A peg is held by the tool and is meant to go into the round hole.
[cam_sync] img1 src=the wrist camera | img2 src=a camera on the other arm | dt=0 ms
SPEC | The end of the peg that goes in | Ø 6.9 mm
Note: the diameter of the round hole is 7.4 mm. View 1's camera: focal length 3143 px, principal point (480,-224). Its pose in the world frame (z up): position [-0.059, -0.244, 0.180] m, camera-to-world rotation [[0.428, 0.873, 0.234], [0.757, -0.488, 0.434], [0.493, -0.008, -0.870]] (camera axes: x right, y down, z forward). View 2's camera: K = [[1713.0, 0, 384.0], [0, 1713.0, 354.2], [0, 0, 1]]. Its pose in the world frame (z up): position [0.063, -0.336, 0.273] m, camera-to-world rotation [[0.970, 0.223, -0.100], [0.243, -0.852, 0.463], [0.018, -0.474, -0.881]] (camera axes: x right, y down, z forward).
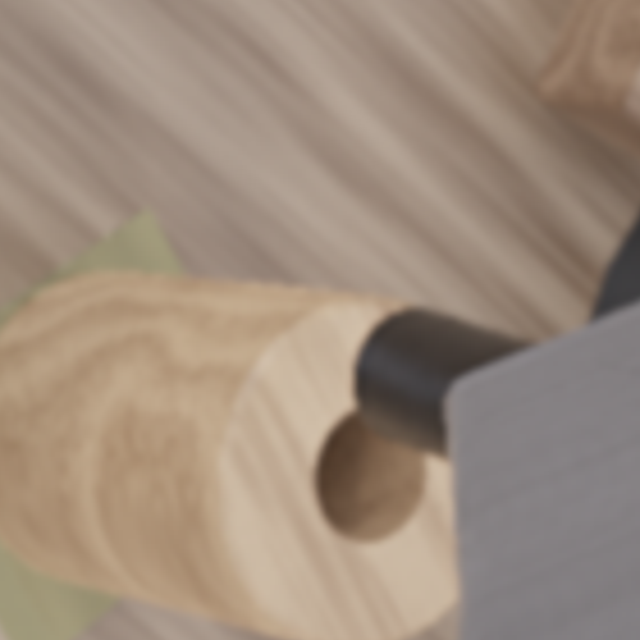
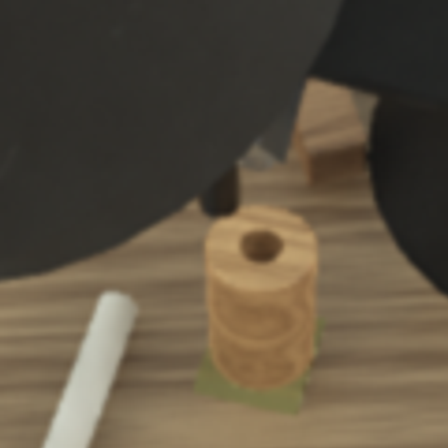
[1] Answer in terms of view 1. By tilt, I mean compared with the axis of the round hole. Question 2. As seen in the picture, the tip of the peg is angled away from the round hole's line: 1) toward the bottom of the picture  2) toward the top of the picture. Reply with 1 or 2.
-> 2

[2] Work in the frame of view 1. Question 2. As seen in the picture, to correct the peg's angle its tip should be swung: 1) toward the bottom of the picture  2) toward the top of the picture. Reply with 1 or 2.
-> 1

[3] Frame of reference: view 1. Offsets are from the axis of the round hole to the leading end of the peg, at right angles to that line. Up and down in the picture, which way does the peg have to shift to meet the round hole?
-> Down

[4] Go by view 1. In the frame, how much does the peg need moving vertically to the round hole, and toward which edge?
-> 5.4 mm, toward the bottom edge

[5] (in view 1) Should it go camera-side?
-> No.

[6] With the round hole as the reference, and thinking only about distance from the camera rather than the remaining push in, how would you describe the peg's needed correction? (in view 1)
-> Further from the camera
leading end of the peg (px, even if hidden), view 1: (402,370)
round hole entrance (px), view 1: (371,473)
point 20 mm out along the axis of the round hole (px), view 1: (604,514)
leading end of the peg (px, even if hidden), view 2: (219,204)
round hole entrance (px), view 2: (261,245)
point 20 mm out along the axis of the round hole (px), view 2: (260,164)
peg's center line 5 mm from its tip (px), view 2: (218,187)
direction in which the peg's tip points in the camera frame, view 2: [-0.05, 0.47, 0.88]
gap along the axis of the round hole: 7.9 mm
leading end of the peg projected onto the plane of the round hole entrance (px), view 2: (220,235)
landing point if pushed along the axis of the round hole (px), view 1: (316,359)
